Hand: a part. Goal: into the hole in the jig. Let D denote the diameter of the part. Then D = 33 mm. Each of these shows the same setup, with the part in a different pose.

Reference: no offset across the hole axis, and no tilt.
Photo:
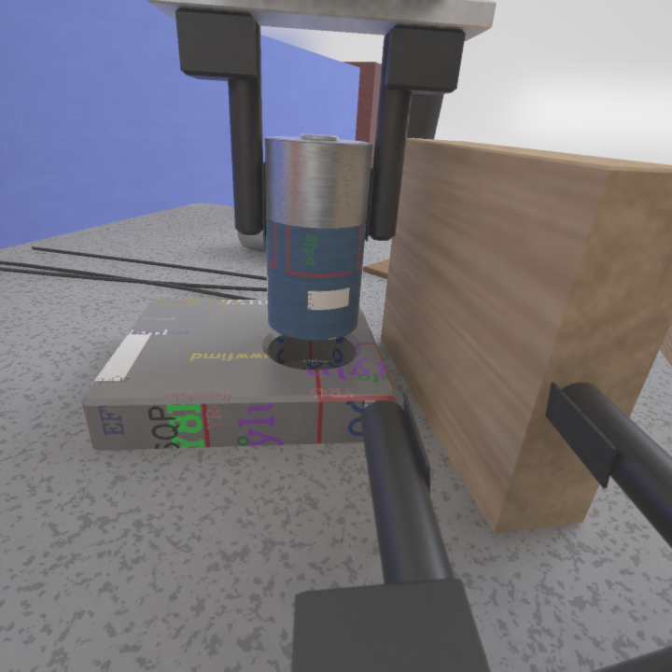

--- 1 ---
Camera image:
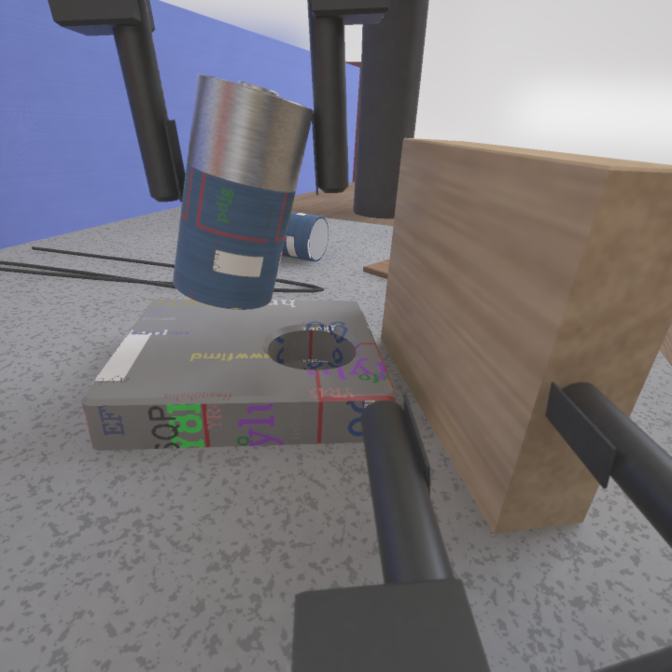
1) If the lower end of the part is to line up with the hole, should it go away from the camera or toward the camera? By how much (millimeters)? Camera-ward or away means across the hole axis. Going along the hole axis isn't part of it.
away, 1.3 mm

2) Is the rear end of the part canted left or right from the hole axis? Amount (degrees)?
right, 12°

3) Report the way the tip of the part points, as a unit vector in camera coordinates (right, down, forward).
[-0.26, 0.87, 0.41]

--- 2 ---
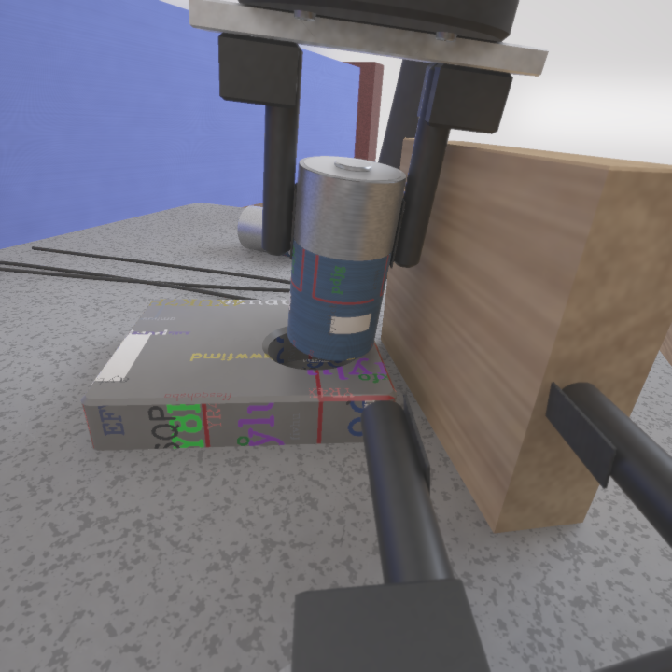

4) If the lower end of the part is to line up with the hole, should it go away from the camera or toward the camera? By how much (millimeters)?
toward, 1.4 mm

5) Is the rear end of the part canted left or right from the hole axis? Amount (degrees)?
right, 3°

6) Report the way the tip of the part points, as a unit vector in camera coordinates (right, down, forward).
[-0.12, 0.84, 0.54]

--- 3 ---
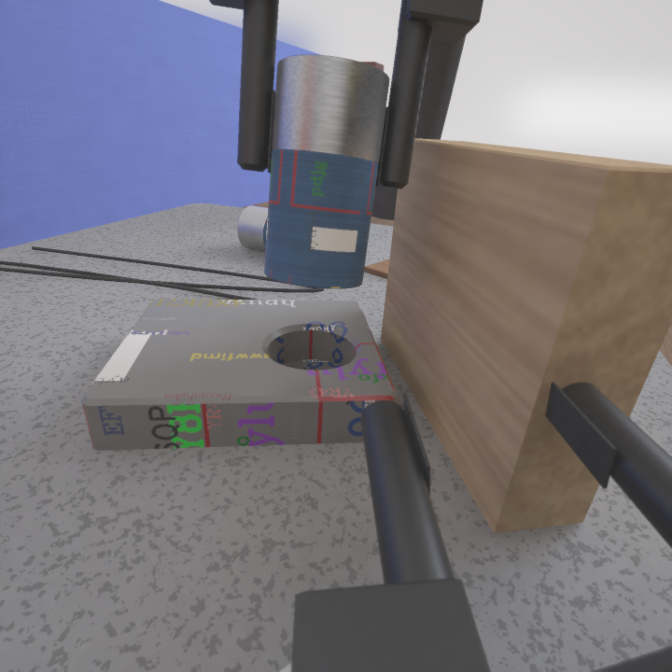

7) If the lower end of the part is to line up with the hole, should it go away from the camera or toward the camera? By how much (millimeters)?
away, 6.5 mm

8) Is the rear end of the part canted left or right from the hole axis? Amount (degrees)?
right, 4°

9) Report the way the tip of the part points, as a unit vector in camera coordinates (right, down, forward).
[-0.11, 0.95, 0.31]

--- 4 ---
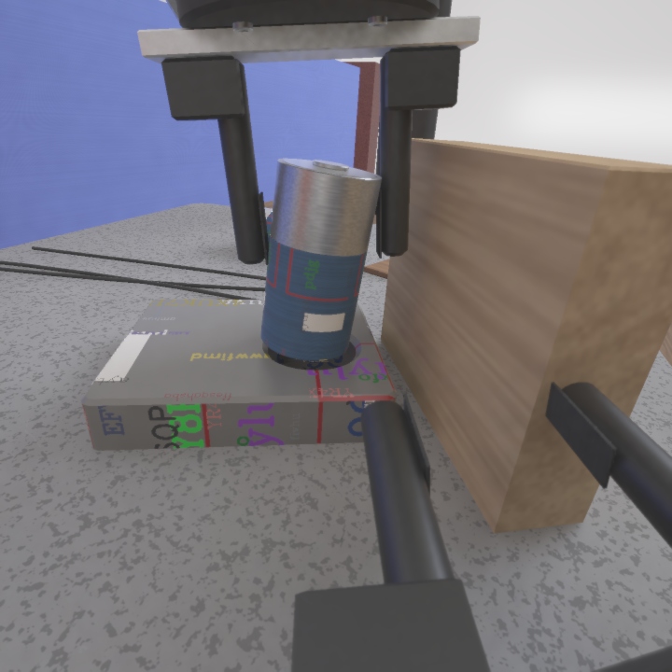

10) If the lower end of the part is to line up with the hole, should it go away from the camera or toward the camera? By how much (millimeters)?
away, 0.5 mm

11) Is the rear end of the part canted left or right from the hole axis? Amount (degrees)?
right, 6°

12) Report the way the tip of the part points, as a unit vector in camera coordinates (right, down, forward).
[-0.16, 0.88, 0.44]

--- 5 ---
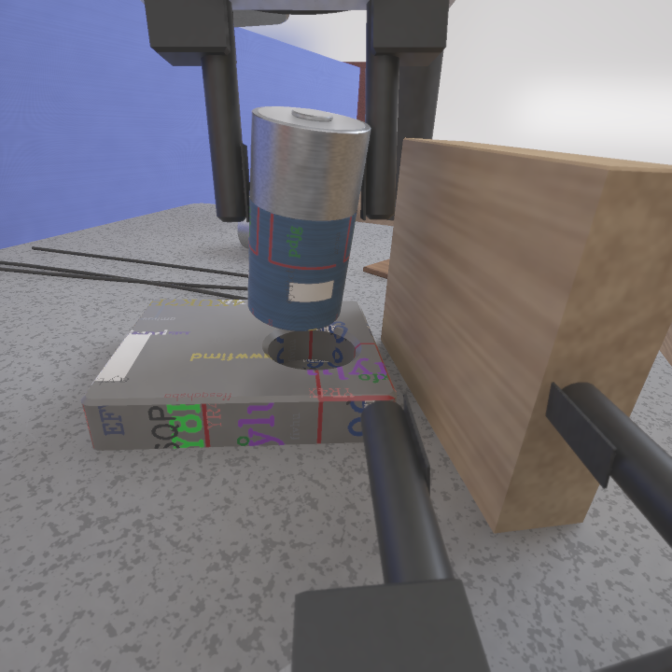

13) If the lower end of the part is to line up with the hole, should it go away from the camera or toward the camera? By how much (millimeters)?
away, 1.9 mm

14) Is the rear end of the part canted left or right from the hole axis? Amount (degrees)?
right, 4°

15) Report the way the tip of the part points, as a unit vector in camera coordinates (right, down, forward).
[-0.13, 0.81, 0.57]

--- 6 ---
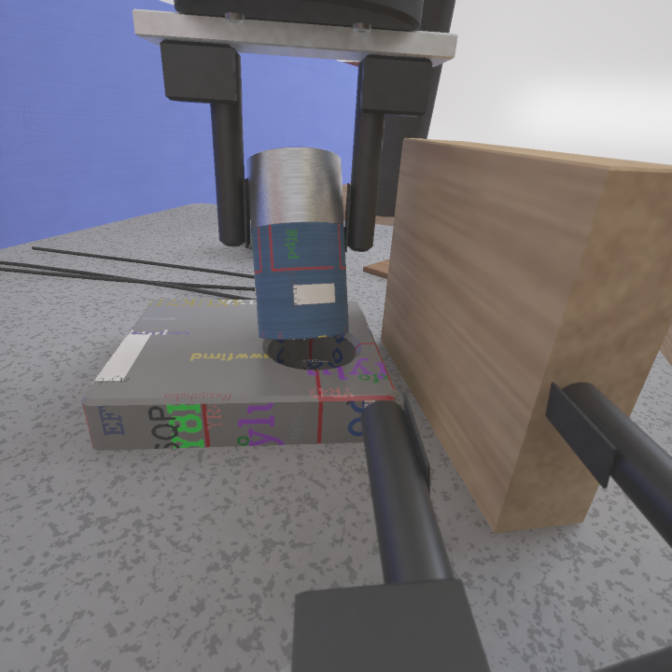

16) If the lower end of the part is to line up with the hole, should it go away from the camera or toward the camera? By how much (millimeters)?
away, 3.1 mm

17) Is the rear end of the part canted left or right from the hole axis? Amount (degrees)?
left, 5°

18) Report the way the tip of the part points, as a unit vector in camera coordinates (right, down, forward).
[0.05, 0.99, 0.11]

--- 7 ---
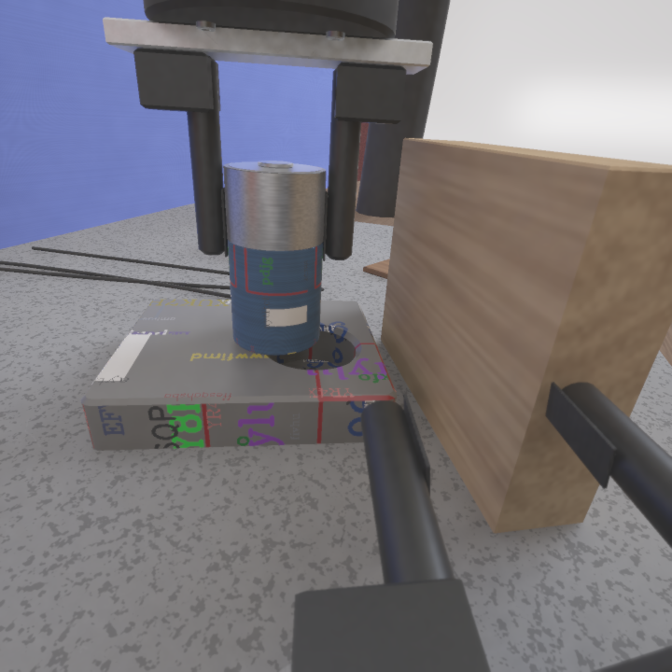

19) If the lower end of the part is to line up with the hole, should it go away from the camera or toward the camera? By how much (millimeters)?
toward, 5.6 mm

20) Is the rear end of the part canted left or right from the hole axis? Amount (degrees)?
0°

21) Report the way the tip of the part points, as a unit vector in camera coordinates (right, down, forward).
[-0.05, 0.89, 0.45]
